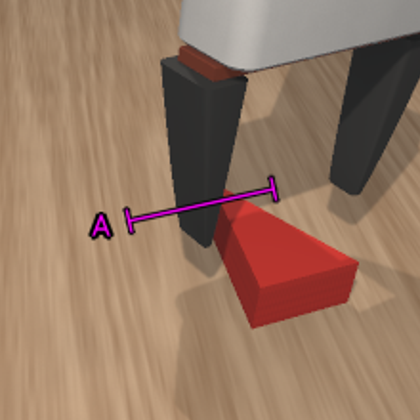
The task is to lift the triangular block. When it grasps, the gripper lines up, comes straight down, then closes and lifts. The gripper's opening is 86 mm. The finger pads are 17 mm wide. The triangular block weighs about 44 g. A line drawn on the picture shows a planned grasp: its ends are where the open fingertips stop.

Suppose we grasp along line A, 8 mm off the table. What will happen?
It's held firmly, and lifts cleanly.
